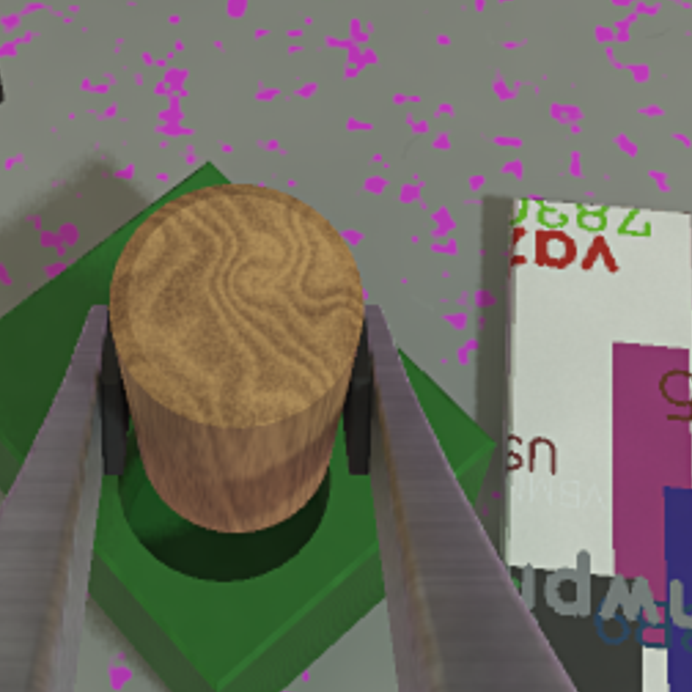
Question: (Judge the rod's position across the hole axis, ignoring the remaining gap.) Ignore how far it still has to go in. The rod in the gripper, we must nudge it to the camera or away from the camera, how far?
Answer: Away from the camera, 3.4 mm.
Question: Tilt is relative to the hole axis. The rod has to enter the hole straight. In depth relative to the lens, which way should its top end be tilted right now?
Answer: Away from the lens
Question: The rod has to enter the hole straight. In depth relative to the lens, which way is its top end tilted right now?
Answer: Toward the lens
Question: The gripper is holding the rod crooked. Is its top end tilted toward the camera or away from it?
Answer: toward
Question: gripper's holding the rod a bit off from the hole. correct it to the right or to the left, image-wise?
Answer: to the left
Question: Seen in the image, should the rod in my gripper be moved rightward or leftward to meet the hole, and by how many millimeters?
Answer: Leftward, 1.6 mm
